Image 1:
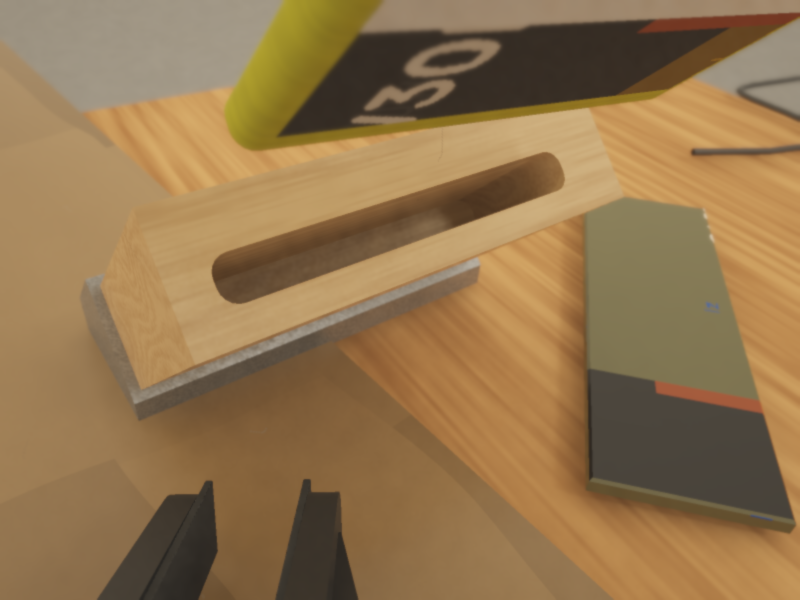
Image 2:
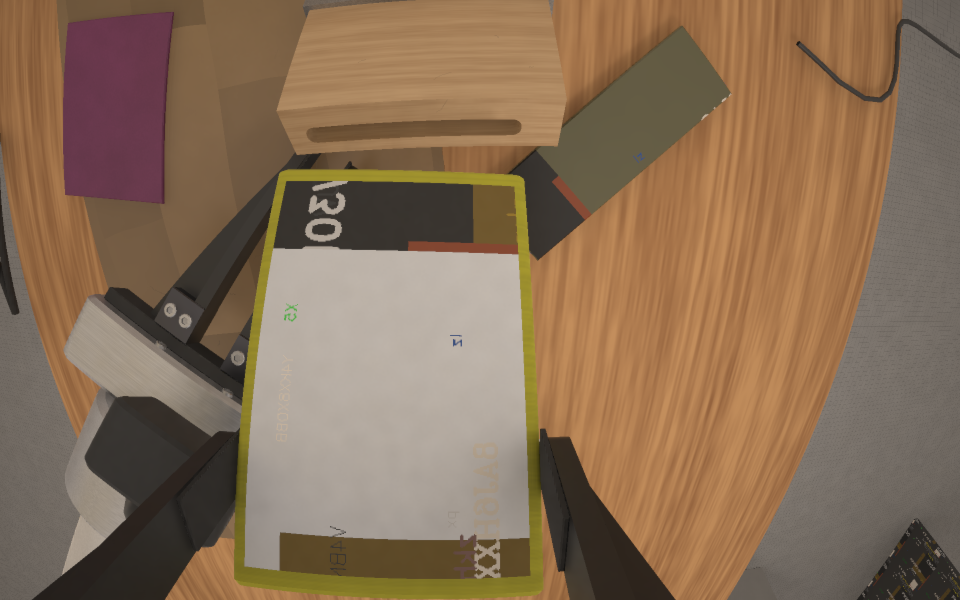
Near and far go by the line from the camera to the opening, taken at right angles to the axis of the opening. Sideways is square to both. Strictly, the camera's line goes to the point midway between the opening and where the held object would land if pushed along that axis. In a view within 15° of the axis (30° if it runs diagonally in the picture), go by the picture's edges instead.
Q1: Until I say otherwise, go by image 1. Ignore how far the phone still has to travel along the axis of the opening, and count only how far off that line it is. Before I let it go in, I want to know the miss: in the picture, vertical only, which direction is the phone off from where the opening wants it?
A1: Up

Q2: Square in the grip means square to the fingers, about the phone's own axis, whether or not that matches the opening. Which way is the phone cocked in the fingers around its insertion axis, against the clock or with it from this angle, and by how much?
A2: With the clock, 6°

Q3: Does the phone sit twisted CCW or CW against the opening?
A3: It sits twisted 6° CW.

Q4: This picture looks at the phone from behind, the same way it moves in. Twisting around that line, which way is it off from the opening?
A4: Clockwise.
